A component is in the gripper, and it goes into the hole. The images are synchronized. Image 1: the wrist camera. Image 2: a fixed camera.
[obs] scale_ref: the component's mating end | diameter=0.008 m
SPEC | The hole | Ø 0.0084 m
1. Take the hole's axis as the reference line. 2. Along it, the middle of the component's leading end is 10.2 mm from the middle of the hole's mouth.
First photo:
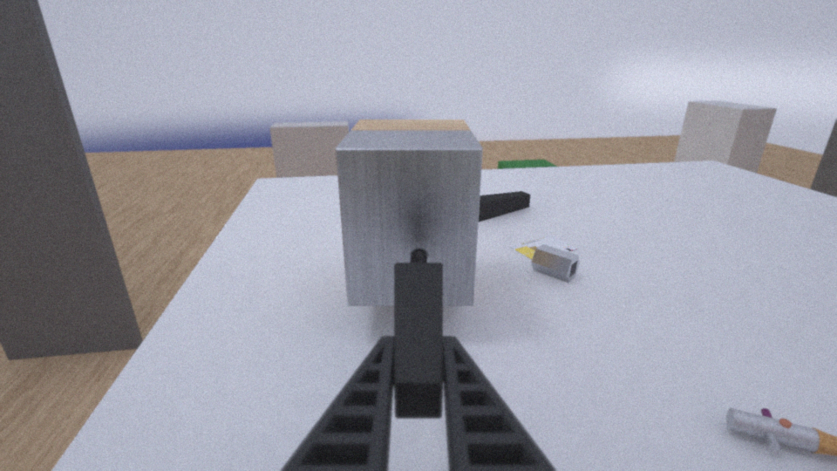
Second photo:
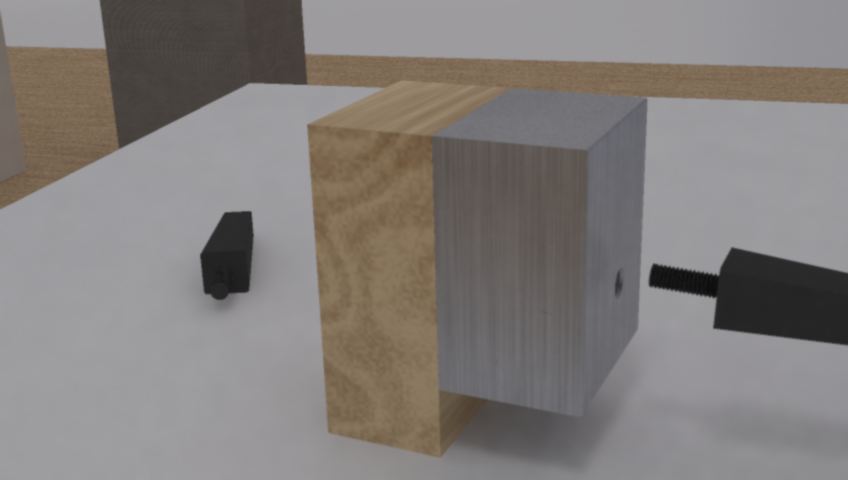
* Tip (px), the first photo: (418, 258)
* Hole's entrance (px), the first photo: (419, 257)
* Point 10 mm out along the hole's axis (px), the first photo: (419, 266)
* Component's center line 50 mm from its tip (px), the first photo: (418, 325)
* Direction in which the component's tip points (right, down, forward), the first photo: [0.00, -0.43, 0.90]
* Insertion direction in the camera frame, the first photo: [0.00, -0.39, 0.92]
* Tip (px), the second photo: (651, 275)
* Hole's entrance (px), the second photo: (619, 283)
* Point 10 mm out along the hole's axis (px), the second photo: (650, 287)
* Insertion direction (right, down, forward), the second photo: [-0.91, -0.12, 0.40]
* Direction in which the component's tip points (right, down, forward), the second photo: [-0.91, -0.16, 0.39]
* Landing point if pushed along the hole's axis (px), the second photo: (619, 270)
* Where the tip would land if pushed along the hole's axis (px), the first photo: (418, 249)
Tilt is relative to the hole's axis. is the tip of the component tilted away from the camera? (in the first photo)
no
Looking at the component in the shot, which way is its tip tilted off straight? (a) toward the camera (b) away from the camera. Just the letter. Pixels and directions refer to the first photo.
a
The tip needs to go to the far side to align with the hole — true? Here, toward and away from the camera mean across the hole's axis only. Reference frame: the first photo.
Yes
